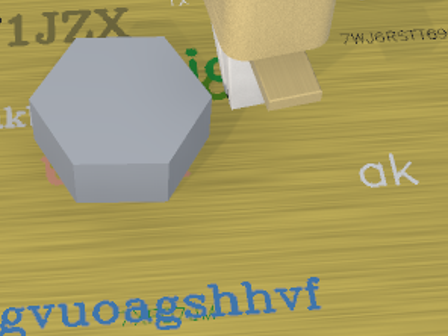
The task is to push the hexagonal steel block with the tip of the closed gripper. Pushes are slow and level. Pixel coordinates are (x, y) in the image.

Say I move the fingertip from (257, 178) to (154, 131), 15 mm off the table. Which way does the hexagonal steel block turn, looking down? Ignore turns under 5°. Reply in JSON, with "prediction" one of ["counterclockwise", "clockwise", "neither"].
{"prediction": "neither"}

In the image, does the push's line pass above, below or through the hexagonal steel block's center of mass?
Through it

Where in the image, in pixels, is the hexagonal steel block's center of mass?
(121, 118)

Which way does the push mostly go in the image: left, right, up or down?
left
